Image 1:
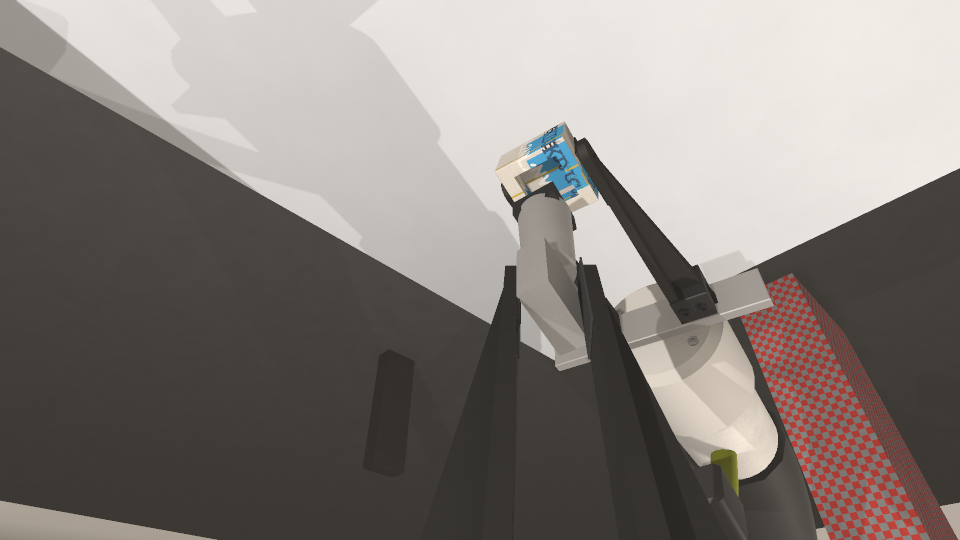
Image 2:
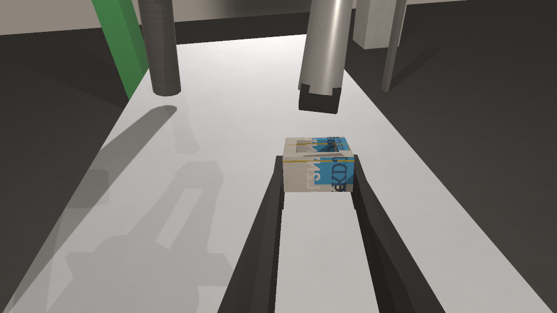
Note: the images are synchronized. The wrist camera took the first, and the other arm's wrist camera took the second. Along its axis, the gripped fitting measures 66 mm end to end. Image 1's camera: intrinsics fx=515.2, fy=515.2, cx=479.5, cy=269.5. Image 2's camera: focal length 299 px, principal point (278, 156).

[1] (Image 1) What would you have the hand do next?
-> Swing the gripped fitting's rear end 7 degrees to the left and 5 degrees further from the camera, pivoting on its tip. Then slide it straight in.
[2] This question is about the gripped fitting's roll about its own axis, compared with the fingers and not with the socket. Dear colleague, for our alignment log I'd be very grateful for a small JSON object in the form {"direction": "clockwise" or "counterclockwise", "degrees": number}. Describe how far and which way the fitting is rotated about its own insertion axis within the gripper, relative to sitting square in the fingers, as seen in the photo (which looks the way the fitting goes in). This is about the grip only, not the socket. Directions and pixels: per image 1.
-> {"direction": "counterclockwise", "degrees": 30}
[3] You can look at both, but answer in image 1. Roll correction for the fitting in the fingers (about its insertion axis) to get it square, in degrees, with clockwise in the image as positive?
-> 30°
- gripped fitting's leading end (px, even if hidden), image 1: (543, 209)
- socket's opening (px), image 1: (546, 186)
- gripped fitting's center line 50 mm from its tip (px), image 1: (551, 285)
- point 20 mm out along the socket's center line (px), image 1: (541, 211)
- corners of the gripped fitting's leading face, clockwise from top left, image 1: (514, 202), (551, 181), (572, 215), (535, 235)
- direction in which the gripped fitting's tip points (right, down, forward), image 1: [0.06, -0.52, 0.85]
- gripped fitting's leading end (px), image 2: (316, 108)
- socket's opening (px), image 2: (316, 145)
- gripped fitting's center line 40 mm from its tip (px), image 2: (331, 6)
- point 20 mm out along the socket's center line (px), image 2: (316, 101)
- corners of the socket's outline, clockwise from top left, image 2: (296, 140), (334, 139), (339, 151), (296, 152)
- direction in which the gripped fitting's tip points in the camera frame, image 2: [-0.10, 0.93, 0.35]
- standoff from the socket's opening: 17 mm
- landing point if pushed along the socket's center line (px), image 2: (316, 146)
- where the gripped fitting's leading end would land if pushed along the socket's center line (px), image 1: (547, 187)
